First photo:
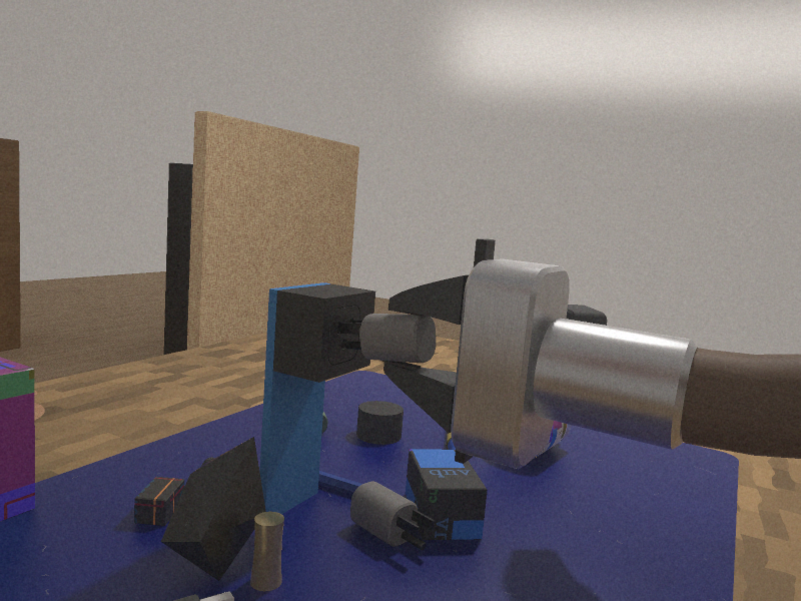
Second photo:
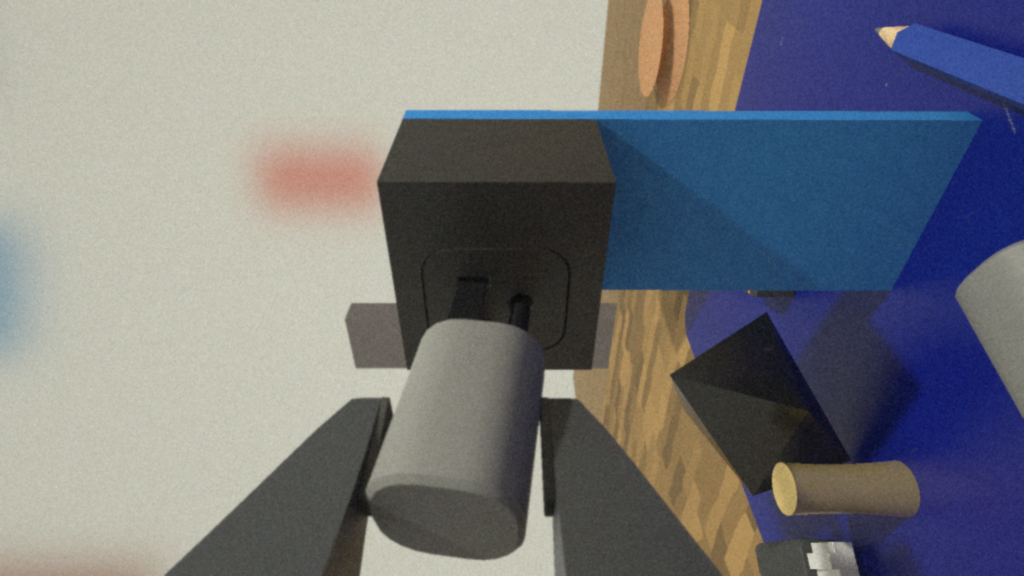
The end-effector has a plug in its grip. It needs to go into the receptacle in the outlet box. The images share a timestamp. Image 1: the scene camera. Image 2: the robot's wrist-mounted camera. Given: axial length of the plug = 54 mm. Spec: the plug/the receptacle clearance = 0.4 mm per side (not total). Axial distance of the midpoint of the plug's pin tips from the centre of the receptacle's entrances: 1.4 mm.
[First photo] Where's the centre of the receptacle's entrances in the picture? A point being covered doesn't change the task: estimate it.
[344, 334]

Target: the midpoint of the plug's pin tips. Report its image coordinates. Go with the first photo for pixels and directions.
[347, 335]

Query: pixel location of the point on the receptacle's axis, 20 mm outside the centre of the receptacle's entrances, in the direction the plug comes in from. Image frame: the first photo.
[373, 340]

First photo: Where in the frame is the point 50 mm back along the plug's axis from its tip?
[420, 338]

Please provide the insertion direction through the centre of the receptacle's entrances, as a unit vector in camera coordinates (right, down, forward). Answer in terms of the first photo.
[-0.87, -0.14, 0.47]

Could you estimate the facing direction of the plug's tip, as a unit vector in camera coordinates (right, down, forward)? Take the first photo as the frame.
[-0.86, -0.01, 0.51]

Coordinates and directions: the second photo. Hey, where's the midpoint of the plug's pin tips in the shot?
[496, 306]

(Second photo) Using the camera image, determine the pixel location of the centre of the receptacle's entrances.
[496, 303]

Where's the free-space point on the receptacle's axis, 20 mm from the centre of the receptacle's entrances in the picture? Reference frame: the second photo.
[494, 364]

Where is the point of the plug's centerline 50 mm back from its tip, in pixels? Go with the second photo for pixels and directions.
[449, 503]

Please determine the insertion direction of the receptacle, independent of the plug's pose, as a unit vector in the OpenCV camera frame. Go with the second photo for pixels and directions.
[0.00, -0.61, 0.79]

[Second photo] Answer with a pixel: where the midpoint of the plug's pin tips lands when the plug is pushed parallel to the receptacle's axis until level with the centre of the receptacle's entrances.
[496, 302]

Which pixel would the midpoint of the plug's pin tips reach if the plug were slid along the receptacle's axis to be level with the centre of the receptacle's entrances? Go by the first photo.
[345, 334]

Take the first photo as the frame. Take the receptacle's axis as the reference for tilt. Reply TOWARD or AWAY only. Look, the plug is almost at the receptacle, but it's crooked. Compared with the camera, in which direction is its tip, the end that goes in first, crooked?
AWAY

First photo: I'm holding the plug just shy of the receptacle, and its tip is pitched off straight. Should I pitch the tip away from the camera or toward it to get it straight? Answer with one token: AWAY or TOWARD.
TOWARD

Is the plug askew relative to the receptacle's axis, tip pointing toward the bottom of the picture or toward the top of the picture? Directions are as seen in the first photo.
Down

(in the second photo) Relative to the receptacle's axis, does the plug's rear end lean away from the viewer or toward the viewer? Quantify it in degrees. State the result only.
Away, 2°

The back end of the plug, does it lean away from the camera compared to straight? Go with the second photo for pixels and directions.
Yes
